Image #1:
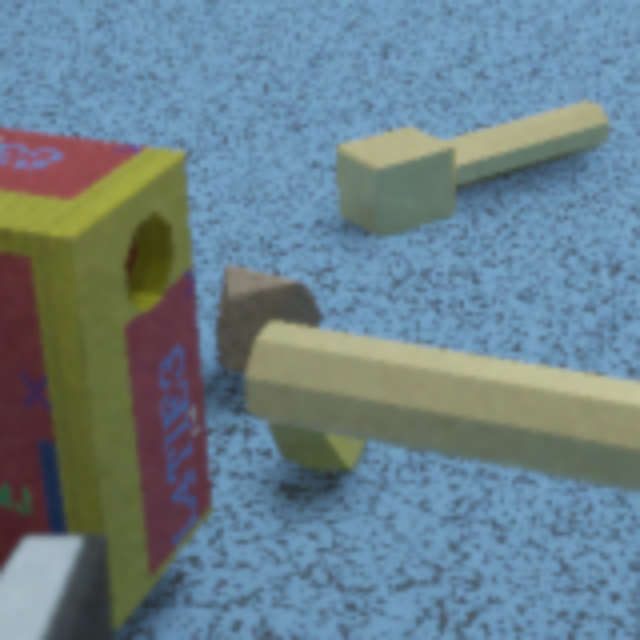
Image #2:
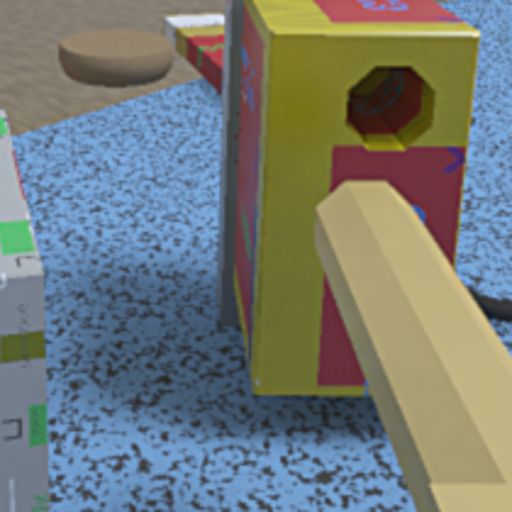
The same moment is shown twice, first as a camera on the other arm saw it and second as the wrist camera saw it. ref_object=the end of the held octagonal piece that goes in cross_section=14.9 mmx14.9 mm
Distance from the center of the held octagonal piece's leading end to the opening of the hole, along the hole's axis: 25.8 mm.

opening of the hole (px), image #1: [150, 262]
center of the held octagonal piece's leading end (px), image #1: [266, 370]
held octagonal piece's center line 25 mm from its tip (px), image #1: [414, 397]
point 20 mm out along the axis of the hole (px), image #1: [257, 278]
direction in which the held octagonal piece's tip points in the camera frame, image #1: [-0.93, -0.13, 0.33]
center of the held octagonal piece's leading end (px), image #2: [362, 225]
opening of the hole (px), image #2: [390, 108]
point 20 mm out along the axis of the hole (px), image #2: [423, 149]
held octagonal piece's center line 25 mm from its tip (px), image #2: [408, 314]
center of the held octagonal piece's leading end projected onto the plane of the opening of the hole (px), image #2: [329, 161]
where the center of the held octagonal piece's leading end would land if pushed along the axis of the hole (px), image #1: [124, 345]
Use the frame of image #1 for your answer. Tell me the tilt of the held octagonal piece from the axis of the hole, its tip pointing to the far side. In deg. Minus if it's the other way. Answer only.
0.0
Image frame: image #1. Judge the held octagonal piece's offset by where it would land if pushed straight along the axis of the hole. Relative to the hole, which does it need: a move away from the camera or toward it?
away
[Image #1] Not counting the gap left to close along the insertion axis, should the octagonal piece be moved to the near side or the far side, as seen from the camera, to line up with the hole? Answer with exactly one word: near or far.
far
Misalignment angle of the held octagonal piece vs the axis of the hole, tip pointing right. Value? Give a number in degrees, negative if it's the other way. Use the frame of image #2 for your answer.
0.0
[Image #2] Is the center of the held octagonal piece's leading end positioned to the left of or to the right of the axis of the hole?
left
